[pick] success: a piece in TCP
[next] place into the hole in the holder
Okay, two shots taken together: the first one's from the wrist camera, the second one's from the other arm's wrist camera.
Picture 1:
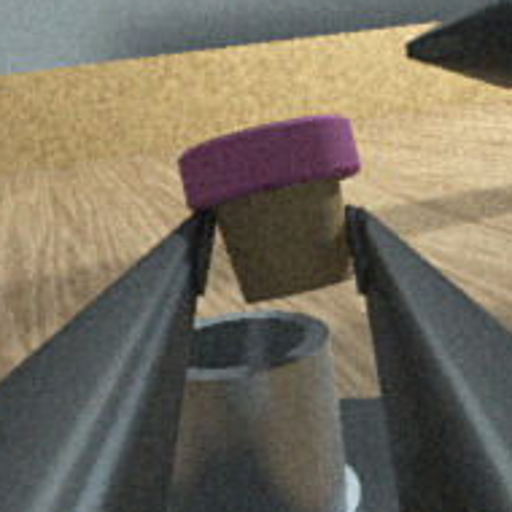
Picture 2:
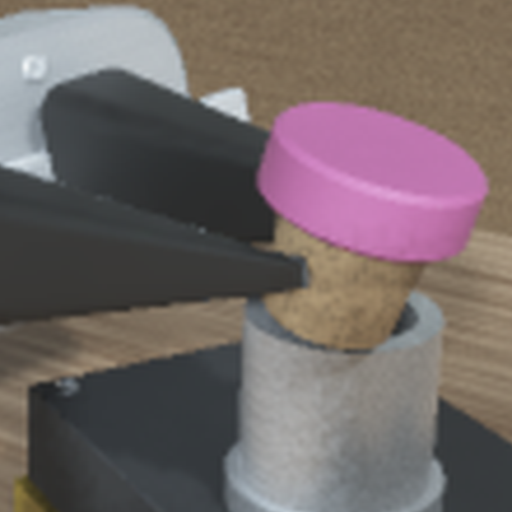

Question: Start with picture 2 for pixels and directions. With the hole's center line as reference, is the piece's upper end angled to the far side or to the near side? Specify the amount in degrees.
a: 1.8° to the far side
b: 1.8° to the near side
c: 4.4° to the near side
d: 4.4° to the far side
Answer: c

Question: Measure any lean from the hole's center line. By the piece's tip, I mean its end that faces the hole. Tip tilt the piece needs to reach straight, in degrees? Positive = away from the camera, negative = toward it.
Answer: -4.4°

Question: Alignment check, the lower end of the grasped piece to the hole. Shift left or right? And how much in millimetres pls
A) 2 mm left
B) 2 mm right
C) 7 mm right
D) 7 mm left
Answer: B

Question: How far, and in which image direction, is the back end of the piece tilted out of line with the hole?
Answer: 13.8° to the right

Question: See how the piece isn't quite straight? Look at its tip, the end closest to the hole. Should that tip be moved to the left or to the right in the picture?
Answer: Right

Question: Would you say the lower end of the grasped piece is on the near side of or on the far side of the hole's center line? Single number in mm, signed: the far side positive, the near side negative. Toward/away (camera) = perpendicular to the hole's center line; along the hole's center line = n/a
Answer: -13
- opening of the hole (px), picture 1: (236, 341)
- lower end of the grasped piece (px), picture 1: (299, 290)
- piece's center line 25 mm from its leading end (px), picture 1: (265, 148)
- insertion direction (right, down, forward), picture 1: [0.12, 0.98, 0.13]
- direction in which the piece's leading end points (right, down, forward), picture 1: [0.23, 0.97, -0.10]
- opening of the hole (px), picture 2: (343, 311)
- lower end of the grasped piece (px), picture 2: (326, 314)
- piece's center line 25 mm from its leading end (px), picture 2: (378, 160)
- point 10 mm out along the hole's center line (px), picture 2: (346, 250)
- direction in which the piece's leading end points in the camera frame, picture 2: [-0.24, 0.88, 0.41]
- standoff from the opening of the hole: 5 mm
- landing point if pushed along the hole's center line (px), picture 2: (324, 345)
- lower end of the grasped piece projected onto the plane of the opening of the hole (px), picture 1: (302, 318)
